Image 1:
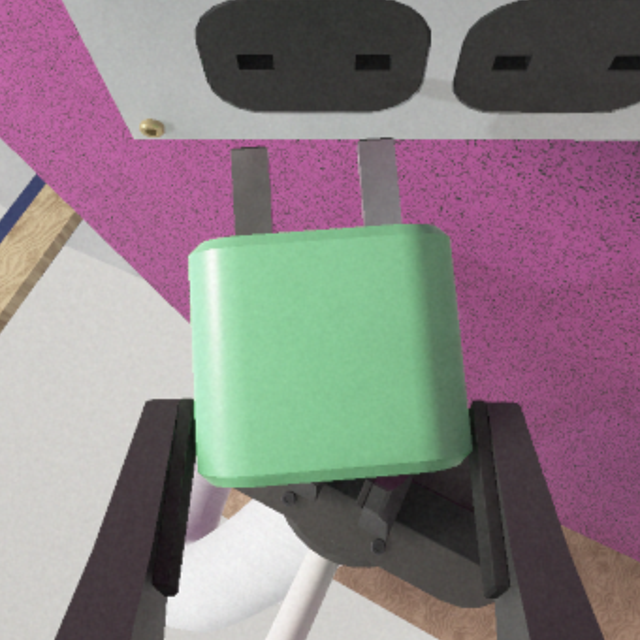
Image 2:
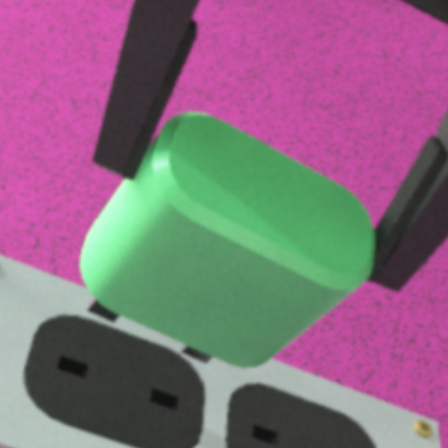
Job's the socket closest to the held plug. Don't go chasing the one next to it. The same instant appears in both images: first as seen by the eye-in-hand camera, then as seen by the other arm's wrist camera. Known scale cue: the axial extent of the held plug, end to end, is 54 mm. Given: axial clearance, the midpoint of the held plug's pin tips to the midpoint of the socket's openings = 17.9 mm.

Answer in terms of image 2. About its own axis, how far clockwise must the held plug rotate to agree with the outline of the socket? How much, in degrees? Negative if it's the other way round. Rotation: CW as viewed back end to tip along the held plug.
-1

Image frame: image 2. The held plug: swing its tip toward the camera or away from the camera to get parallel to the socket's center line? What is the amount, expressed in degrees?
toward, 14°

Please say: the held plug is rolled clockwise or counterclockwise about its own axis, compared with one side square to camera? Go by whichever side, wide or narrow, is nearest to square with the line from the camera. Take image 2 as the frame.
counterclockwise

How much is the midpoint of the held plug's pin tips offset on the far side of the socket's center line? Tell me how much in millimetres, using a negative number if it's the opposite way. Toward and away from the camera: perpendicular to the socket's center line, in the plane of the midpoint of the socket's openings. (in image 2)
0.0

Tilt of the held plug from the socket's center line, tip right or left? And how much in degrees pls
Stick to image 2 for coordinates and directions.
left, 8°
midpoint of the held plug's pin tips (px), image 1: [312, 145]
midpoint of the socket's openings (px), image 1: [314, 62]
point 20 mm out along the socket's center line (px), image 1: [312, 155]
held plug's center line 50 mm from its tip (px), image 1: [334, 439]
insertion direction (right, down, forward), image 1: [0.00, -0.91, 0.42]
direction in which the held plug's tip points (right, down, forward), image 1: [-0.08, -0.98, 0.17]
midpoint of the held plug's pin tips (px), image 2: [148, 331]
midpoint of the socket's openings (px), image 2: [119, 383]
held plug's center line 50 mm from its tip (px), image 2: [263, 208]
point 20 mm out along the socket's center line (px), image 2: [152, 325]
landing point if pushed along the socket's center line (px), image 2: [119, 383]
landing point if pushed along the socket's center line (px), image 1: [314, 62]
